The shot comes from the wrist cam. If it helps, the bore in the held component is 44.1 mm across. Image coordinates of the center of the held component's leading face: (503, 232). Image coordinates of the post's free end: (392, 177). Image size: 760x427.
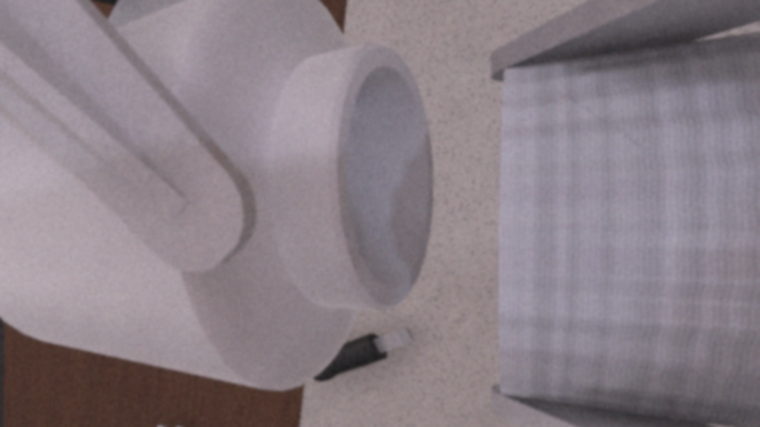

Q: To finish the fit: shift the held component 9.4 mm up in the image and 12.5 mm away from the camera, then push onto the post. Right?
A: Not yet. That move goes the wrong way. Tilt the held component's rear end 10 degrees towards the camera, pivoting on its leading end. Move the held component 9.4 mm up in the image and 12.5 mm towards the camera. Then push it straight on.
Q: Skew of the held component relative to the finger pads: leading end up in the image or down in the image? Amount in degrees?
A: 1 degree up
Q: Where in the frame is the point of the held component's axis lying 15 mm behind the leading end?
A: (640, 232)
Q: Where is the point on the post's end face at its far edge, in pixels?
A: (433, 179)
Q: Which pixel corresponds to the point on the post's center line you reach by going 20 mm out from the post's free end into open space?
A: (561, 164)
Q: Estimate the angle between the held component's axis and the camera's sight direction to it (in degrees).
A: 89
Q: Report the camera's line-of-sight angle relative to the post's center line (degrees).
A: 72
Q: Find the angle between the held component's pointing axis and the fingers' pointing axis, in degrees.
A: 53
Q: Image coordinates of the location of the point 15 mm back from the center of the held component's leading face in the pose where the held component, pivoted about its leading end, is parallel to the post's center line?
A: (641, 230)
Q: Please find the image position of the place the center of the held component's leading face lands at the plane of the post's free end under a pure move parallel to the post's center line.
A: (420, 232)
